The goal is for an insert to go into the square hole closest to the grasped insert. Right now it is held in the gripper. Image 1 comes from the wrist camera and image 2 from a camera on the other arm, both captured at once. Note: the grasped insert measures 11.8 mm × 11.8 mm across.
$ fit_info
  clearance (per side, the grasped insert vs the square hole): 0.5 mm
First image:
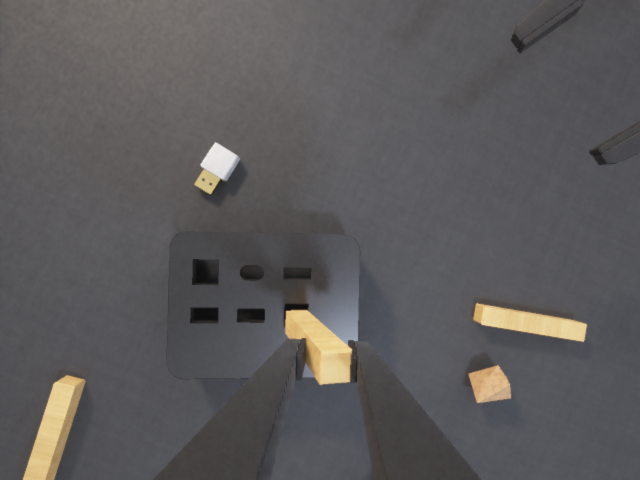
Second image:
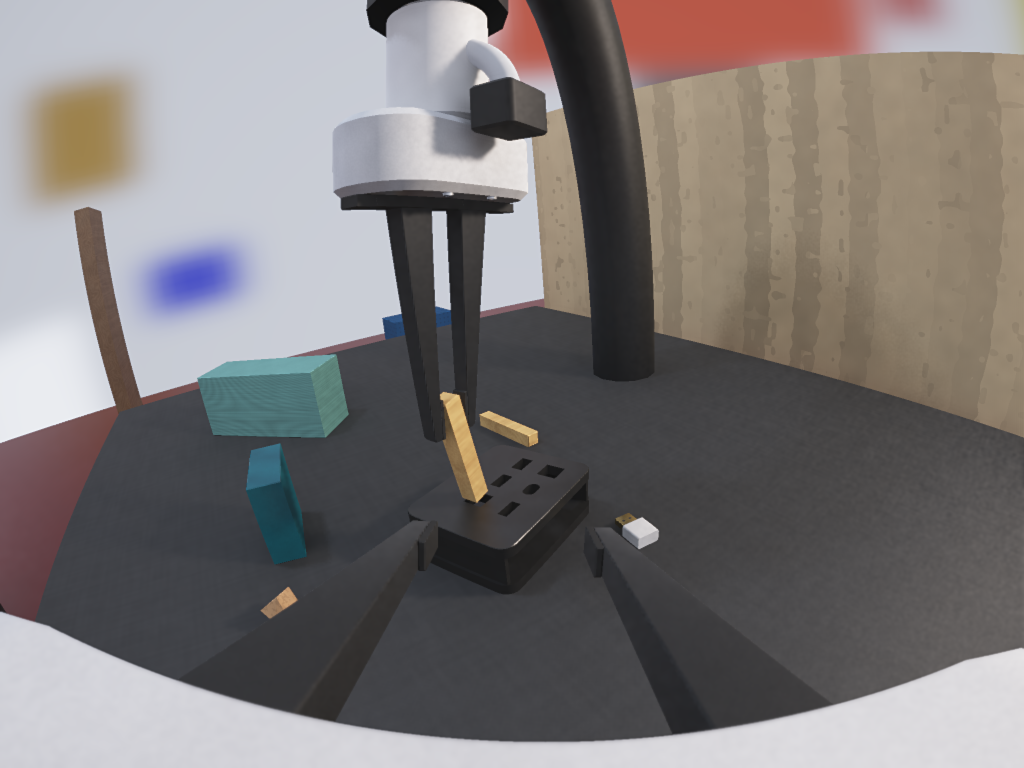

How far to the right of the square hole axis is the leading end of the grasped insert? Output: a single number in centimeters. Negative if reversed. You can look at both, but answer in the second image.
-0.17
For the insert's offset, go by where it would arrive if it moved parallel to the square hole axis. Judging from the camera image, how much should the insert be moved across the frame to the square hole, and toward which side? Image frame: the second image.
1.7 mm toward the right
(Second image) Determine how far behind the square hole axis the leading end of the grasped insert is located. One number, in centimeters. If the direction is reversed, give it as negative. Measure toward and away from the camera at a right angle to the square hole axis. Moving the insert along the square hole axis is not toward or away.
0.17
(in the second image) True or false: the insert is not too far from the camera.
False
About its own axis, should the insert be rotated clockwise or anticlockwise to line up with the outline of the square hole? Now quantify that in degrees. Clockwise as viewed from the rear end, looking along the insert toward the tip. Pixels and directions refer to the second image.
anticlockwise, 1°
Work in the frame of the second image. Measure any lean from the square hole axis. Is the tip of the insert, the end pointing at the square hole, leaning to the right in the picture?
Yes
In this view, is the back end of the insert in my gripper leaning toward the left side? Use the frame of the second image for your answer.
Yes
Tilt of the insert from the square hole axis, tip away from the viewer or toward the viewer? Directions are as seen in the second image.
away
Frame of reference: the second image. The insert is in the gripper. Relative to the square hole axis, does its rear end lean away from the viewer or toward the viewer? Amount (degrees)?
toward, 8°
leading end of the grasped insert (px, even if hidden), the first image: (296, 321)
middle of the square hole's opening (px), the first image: (296, 315)
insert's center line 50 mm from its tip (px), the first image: (319, 348)
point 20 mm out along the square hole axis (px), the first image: (296, 324)
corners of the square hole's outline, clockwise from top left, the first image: (285, 304), (308, 304), (307, 327), (284, 327)
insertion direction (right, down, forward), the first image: [-0.09, 0.01, 1.00]
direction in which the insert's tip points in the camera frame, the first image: [-0.28, 0.00, 0.96]
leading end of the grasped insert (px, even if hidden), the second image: (475, 495)
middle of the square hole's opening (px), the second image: (478, 498)
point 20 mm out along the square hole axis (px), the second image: (474, 472)
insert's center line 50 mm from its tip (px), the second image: (455, 432)
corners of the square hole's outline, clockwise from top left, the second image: (464, 501), (476, 491), (492, 496), (480, 506)
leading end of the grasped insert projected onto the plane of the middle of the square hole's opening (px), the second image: (475, 497)
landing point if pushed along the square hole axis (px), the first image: (295, 320)
